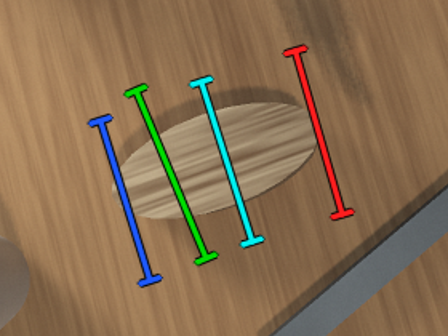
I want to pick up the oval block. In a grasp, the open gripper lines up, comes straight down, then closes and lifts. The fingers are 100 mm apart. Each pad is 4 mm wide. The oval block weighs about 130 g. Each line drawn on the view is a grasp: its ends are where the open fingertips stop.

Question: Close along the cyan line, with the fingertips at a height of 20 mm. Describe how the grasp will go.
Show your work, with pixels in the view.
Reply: Open fingertips: [201, 81] and [252, 241]
Way in: clear.
The fingers overlap it by 23 mm from their tips.
Width at the pads: 53 mm
Once gripped, the pads press on it head-on.
Weight: about 130 g
Center of mass: [221, 162], 4 mm horizontally from the middle of where it's gripped
The pads can hold that.
Answer: It's held firmly, and lifts cleanly.
